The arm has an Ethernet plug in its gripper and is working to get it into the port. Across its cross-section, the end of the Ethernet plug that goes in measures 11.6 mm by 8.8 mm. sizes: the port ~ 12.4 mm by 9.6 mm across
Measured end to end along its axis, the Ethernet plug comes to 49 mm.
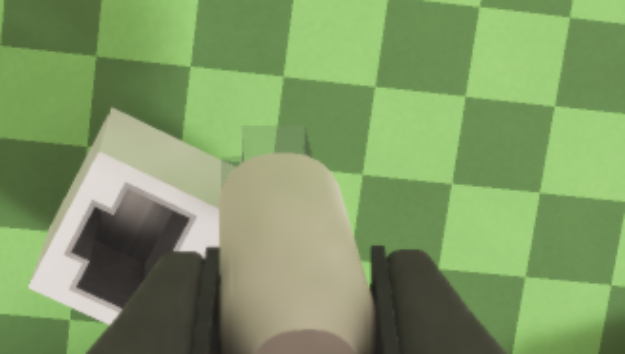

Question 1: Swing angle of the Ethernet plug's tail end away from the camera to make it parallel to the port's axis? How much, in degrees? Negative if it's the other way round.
0
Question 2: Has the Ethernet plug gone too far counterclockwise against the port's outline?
Yes
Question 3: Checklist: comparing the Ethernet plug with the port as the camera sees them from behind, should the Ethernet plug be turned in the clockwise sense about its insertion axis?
Yes
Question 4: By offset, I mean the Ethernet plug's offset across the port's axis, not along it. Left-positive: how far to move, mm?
14.6 mm
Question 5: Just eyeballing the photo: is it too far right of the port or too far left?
It's too far right.
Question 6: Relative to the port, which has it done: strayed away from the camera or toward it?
toward
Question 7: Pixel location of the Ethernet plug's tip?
x=273, y=177
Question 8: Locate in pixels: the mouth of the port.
x=132, y=252
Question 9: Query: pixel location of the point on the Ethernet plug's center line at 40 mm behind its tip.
x=296, y=338
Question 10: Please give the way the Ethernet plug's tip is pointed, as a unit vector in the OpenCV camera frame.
[-0.08, -0.21, 0.98]
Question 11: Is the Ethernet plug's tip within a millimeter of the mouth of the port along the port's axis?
yes
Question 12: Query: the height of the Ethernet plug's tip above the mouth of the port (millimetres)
0.1 mm
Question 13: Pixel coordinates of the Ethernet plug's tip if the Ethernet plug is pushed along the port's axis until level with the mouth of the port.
x=273, y=177
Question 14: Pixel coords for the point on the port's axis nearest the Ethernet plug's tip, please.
x=132, y=253
